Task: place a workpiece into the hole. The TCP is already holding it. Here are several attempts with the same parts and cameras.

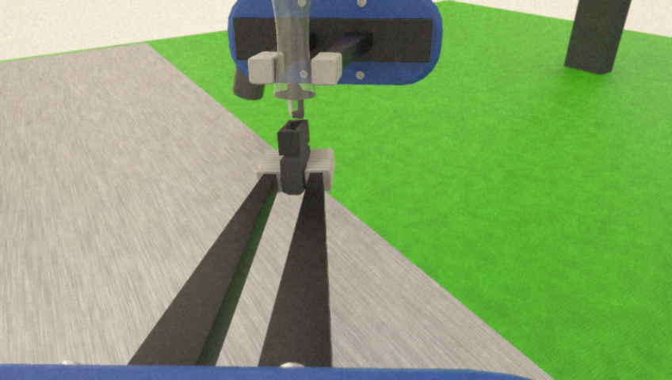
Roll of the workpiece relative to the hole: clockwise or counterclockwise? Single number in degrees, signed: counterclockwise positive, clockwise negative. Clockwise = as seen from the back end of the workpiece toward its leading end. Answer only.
+19.1
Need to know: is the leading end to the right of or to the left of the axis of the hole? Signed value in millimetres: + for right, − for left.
+1.1
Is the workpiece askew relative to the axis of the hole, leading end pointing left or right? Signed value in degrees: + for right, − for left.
-2.5
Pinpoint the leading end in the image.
(295, 114)

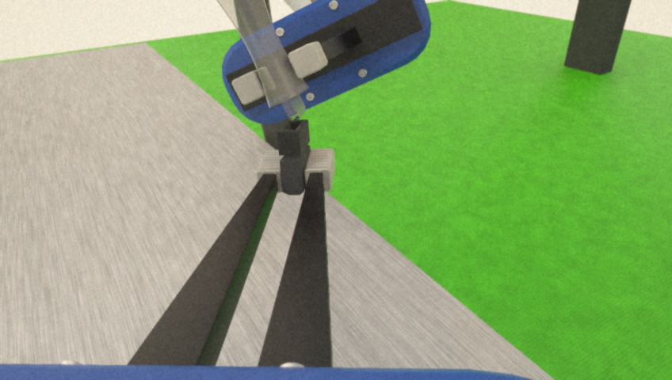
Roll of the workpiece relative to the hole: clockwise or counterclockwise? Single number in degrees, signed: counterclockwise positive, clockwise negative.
+0.7
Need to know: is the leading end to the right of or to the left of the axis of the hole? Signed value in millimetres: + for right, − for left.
+2.1
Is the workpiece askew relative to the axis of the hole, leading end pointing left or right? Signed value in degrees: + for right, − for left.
+21.3
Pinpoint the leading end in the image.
(298, 116)

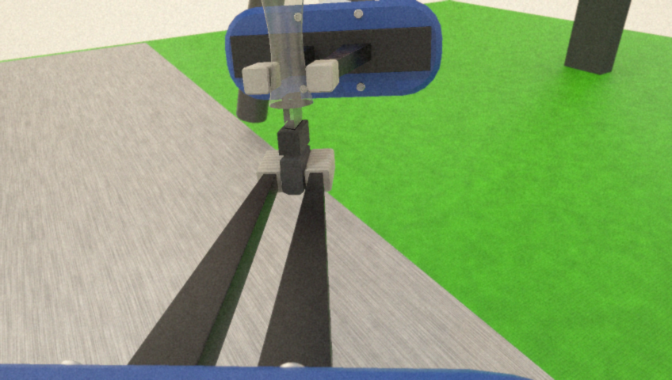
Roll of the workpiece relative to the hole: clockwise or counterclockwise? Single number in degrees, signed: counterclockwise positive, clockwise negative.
0.0
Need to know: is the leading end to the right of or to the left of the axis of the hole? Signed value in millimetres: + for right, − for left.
0.0
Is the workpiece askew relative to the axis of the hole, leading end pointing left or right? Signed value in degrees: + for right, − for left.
0.0
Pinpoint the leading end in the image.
(293, 124)

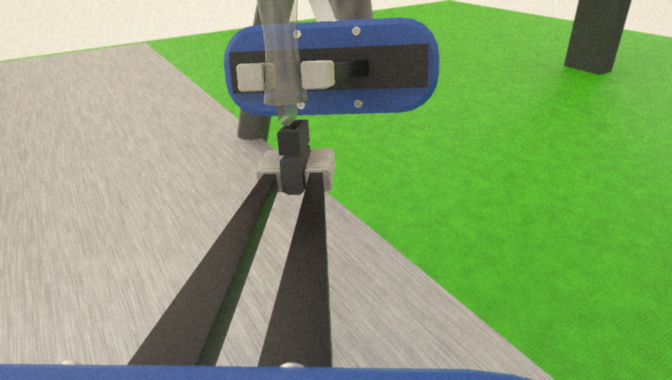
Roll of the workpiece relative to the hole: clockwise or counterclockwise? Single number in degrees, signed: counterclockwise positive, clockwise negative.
0.0
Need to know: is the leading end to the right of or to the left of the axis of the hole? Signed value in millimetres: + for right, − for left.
-1.7
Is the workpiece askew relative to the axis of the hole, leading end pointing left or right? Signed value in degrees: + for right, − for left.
0.0
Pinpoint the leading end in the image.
(288, 121)

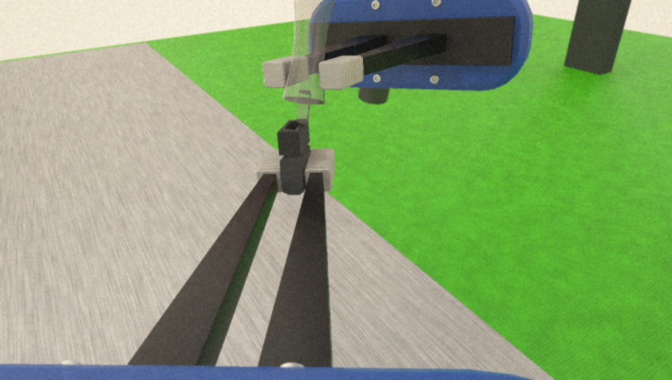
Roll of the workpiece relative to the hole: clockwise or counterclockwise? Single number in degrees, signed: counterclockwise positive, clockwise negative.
+10.4
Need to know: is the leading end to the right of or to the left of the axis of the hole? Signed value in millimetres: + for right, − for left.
+3.2
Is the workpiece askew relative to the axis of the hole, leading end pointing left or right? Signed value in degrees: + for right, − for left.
-9.9
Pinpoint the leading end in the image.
(302, 121)

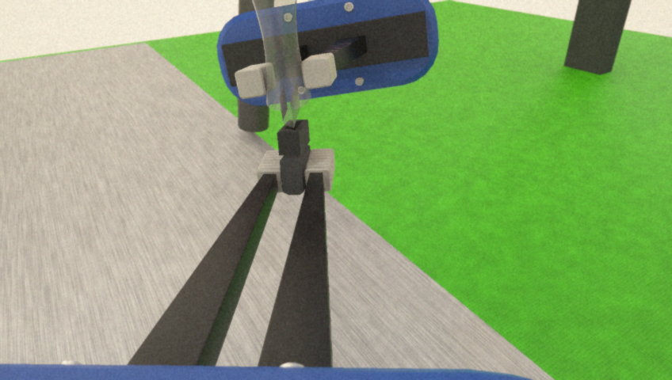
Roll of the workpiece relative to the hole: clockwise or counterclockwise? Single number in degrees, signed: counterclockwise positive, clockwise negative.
+1.0
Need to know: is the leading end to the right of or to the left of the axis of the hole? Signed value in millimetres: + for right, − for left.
-0.4
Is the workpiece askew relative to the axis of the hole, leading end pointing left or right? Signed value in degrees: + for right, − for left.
+2.9
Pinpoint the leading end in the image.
(291, 118)

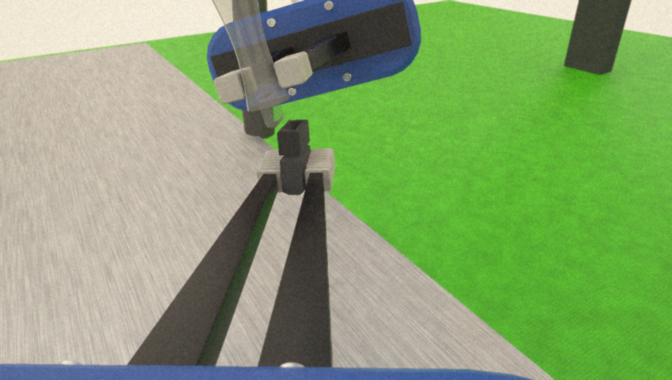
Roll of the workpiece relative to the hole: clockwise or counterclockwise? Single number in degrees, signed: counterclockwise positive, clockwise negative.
+0.7
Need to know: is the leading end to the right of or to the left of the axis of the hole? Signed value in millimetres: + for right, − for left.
-6.3
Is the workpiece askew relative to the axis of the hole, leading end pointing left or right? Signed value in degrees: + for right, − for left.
+12.1
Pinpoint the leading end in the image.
(275, 123)
